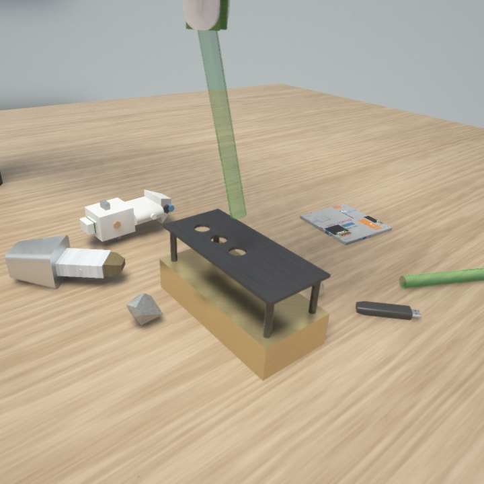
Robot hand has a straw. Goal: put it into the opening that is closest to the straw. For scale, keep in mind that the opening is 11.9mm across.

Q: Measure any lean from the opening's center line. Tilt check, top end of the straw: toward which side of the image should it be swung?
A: Right
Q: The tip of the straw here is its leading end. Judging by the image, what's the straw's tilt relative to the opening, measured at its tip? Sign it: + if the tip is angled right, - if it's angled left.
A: 11°
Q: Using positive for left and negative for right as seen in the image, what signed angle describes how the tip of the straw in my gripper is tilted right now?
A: -11°
